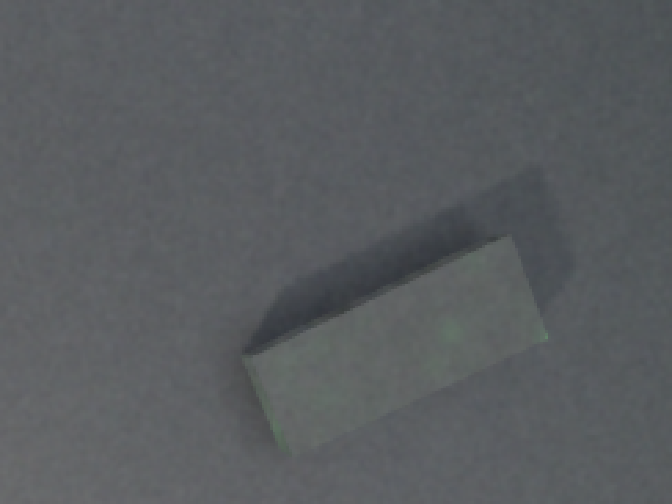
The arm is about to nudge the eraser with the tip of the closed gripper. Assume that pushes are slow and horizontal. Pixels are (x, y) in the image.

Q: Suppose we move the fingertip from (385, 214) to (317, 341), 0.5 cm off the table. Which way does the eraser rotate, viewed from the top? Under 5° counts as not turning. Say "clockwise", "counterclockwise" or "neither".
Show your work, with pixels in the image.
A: In the image, it goes mostly down.
The center of mass is at (391, 346).
The push's line passes left of the center of mass.
Pushing down, left of the center of mass, turns it counterclockwise.
Answer: counterclockwise
